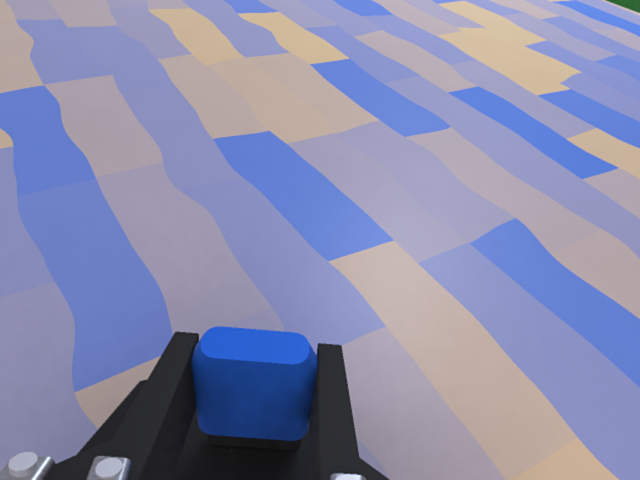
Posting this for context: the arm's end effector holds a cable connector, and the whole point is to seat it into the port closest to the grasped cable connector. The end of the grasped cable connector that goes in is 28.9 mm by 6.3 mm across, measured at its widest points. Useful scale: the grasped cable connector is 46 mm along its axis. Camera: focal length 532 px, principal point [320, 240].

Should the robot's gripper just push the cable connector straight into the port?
Yes. It's lined up and straight, so push it straight in.
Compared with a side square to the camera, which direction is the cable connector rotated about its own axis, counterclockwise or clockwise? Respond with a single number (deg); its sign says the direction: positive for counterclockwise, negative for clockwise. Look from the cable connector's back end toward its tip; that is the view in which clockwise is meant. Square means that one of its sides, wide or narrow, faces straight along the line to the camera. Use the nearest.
-6
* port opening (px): [253, 439]
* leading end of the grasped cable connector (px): [253, 437]
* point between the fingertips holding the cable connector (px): [256, 374]
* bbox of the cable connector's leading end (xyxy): [205, 425, 300, 451]
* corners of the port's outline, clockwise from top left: [208, 425], [301, 432], [300, 453], [203, 446]
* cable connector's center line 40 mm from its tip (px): [255, 359]
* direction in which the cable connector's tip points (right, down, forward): [-0.09, 0.75, 0.65]
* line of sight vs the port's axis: 29°
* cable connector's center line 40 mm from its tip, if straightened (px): [255, 359]
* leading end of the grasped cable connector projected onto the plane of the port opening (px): [253, 439]
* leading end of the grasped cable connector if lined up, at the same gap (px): [253, 437]
